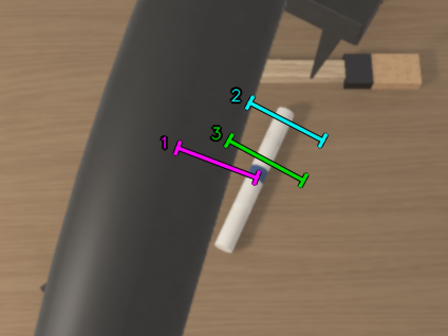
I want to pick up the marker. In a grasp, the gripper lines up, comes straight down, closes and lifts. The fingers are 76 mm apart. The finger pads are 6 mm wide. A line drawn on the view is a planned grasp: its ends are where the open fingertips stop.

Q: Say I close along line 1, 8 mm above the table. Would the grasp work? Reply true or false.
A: false
